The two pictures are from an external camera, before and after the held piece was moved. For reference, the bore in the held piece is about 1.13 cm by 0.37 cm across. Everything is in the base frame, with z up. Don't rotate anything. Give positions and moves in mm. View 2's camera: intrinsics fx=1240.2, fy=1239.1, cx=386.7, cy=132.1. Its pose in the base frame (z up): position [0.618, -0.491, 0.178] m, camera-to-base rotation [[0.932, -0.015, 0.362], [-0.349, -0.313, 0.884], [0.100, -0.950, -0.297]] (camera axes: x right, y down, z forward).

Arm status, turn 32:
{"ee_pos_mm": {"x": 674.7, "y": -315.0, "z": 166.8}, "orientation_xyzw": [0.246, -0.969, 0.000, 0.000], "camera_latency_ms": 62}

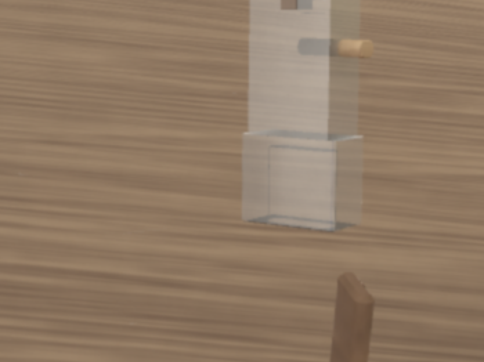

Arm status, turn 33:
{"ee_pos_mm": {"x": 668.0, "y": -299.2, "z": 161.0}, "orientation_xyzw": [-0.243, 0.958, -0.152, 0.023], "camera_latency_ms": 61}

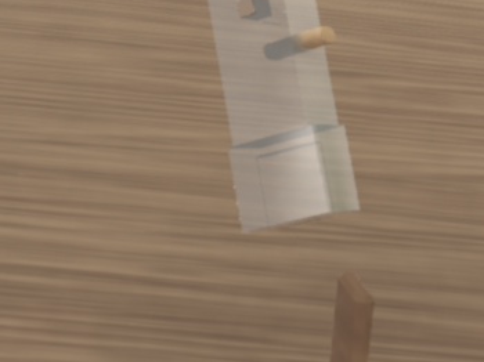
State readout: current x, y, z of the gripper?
{"x": 668.0, "y": -299.2, "z": 161.0}

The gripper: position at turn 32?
{"x": 674.7, "y": -315.0, "z": 166.8}
